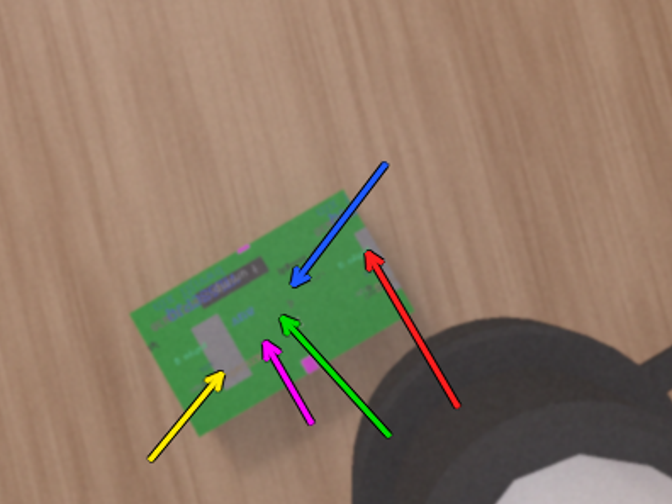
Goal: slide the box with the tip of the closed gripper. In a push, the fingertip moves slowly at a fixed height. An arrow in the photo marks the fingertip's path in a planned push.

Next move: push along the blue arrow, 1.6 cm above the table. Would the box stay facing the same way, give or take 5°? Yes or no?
Yes

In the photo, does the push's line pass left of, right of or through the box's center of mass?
Through it

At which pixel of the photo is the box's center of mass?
(274, 310)

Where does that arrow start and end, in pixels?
From (384, 164) to (294, 284)
